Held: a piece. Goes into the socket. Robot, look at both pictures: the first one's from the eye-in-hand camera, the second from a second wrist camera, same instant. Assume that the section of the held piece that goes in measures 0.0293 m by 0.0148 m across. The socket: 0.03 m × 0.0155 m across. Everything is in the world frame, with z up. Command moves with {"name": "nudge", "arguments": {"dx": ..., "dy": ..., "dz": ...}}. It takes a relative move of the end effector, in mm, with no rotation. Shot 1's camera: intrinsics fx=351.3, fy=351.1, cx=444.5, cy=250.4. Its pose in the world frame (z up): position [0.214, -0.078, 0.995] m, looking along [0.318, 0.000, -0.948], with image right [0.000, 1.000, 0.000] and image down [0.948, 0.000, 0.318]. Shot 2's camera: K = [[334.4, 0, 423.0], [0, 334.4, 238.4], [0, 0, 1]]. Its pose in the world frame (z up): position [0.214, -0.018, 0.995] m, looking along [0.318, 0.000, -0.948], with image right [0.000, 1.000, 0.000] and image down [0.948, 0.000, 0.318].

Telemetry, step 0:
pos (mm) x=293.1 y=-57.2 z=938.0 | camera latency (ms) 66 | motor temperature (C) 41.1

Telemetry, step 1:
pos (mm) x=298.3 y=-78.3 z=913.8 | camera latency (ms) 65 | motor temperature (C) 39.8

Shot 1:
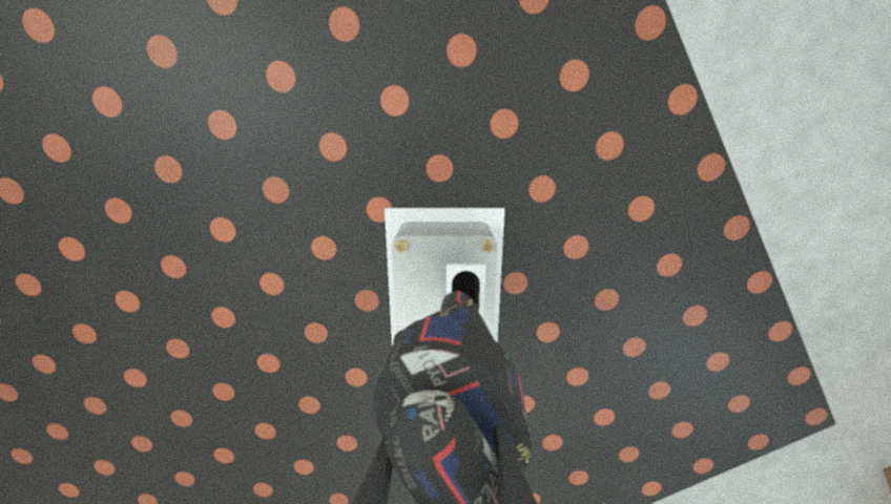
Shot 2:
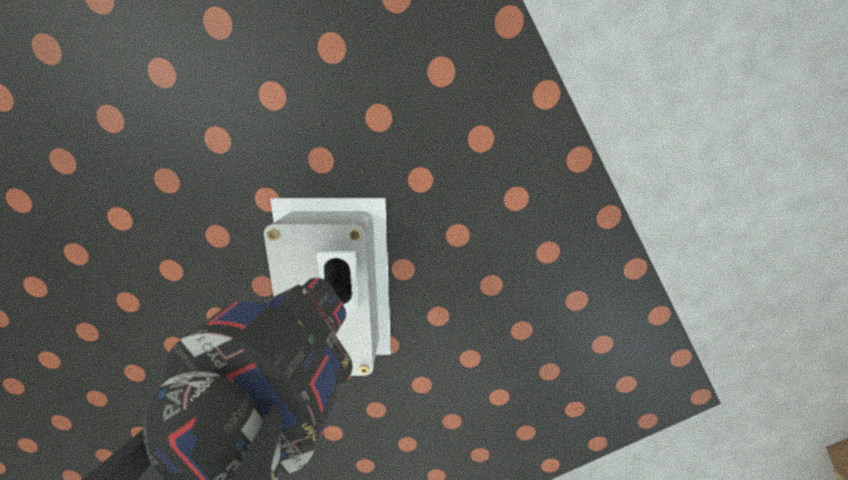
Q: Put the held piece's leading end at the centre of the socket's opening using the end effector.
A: {"name": "nudge", "arguments": {"dx": -1.8, "dy": 1.8, "dz": -18.4}}

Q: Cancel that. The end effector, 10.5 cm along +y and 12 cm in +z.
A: {"name": "nudge", "arguments": {"dx": 0.0, "dy": 105.0, "dz": 120.0}}
